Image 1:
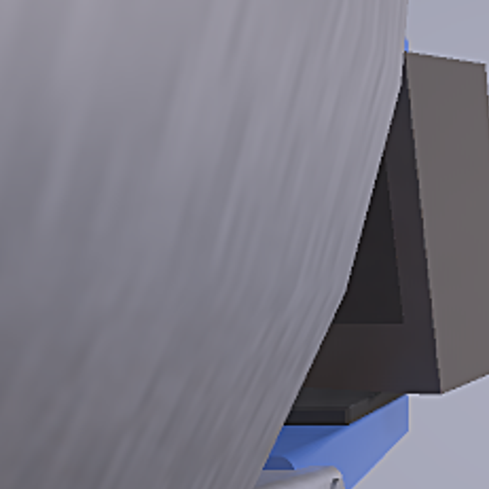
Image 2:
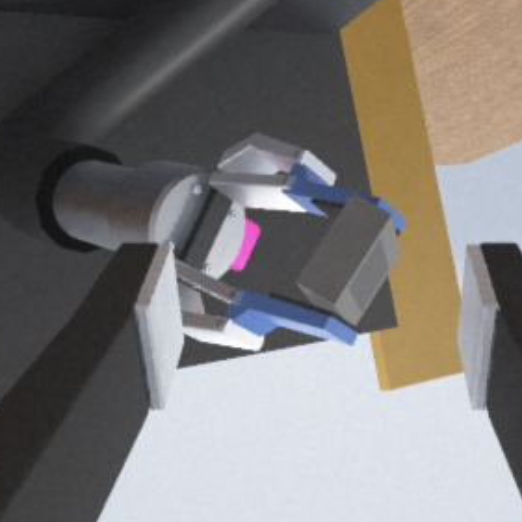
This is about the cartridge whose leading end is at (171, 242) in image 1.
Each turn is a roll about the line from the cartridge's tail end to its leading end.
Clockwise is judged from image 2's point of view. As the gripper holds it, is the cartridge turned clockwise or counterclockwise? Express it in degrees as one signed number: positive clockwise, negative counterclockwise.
9
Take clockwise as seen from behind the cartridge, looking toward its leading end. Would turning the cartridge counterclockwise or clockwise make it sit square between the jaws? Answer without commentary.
clockwise
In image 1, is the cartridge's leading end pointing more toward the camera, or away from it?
away
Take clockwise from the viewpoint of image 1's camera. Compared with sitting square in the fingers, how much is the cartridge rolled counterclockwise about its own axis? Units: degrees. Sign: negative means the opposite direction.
9
